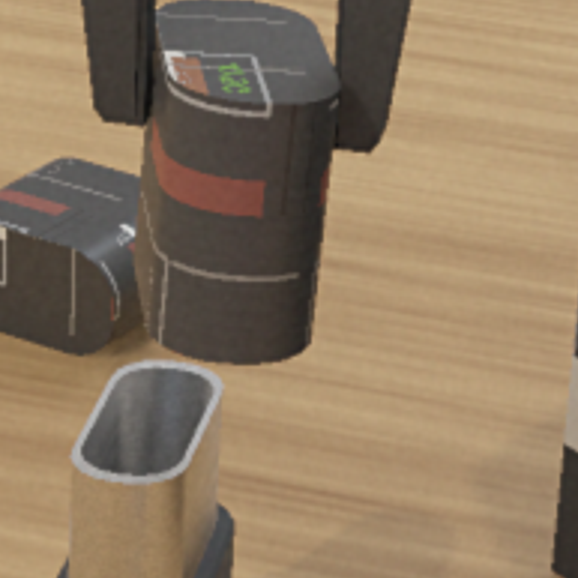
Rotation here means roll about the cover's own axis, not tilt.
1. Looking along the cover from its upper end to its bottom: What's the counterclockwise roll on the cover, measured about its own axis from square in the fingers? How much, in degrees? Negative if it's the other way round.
17.6
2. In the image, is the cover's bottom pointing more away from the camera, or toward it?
Away
